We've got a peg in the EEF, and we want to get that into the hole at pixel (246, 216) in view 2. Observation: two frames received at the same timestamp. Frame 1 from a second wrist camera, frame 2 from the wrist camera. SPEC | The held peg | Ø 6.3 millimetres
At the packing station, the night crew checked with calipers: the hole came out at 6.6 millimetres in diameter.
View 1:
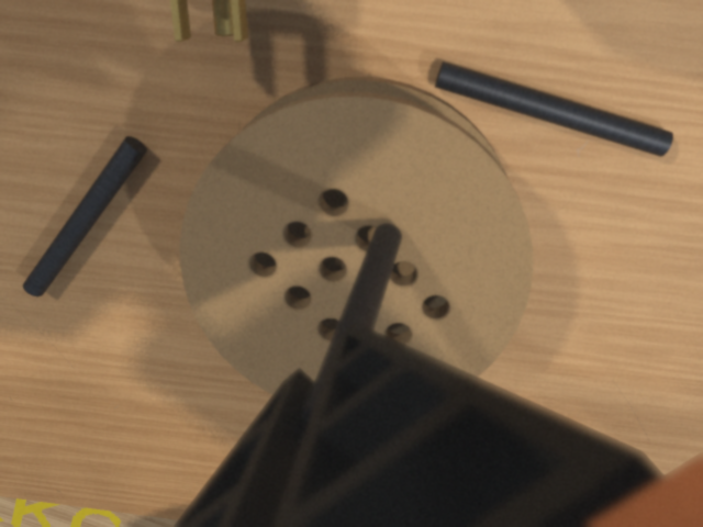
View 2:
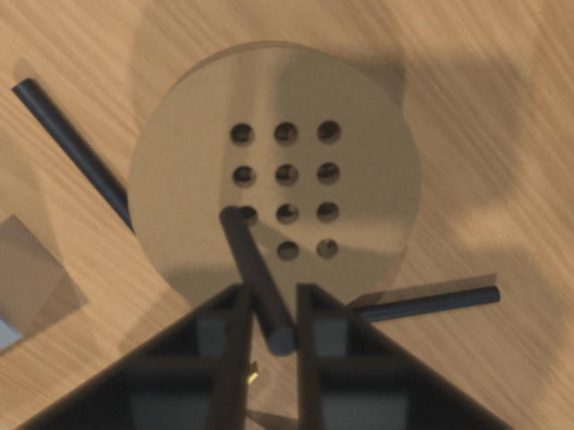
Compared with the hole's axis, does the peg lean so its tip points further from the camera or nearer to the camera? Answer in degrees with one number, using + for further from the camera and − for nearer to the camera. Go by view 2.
-1
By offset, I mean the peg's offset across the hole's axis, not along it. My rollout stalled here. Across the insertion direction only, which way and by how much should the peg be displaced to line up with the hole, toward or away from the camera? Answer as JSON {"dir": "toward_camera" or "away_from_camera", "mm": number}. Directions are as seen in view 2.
{"dir": "away_from_camera", "mm": 1}
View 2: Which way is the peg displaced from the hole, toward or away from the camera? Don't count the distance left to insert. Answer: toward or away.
toward
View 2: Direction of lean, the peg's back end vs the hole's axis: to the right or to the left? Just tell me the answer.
Right
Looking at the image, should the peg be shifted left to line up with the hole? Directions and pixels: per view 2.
No
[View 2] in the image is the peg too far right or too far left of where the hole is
too far left
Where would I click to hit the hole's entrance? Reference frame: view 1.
(369, 239)
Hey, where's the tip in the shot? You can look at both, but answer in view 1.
(388, 235)
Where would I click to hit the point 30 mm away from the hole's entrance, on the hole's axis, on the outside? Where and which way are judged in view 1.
(360, 302)
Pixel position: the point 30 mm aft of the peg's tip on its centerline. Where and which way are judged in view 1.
(360, 312)
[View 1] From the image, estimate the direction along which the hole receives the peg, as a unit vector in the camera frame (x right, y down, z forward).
[0.08, -0.42, 0.90]
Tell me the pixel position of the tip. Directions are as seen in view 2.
(230, 216)
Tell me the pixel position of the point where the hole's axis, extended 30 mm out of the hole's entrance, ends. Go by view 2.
(249, 266)
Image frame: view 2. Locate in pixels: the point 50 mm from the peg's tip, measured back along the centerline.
(273, 316)
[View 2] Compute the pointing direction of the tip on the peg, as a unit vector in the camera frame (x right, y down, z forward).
[-0.27, -0.38, 0.88]
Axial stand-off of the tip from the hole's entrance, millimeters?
2 mm
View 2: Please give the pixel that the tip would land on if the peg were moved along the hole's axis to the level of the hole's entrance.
(230, 213)
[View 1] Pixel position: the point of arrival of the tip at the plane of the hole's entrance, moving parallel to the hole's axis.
(388, 231)
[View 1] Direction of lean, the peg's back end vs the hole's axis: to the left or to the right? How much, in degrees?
Left, 7 deg
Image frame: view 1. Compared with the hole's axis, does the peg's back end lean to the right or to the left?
Left
